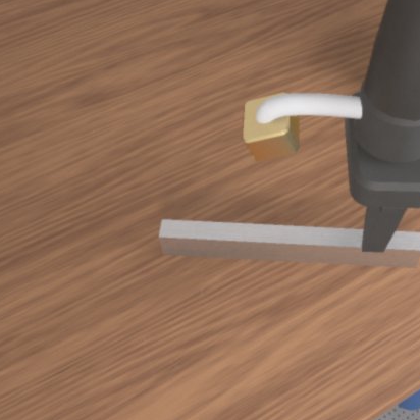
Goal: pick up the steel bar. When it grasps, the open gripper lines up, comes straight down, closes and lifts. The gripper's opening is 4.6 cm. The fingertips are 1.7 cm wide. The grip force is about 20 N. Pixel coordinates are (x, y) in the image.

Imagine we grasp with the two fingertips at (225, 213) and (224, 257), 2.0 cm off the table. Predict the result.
It swings in the fingers, since they grip too far from its center of mass.
